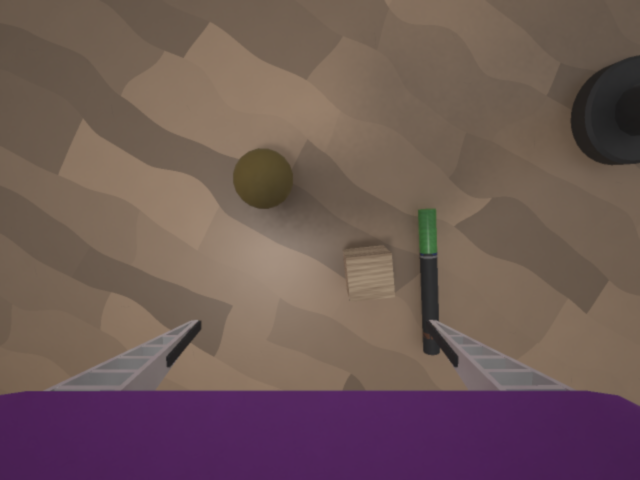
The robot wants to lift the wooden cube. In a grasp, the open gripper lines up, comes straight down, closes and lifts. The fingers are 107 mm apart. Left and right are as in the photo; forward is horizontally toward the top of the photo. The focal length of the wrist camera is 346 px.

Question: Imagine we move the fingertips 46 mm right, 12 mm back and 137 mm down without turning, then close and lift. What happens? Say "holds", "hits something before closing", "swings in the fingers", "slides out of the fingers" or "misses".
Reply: holds

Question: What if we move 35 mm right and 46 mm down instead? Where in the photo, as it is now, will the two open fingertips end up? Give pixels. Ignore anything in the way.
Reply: (284, 294) and (459, 294)

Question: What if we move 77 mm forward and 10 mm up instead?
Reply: (184, 156) and (441, 157)
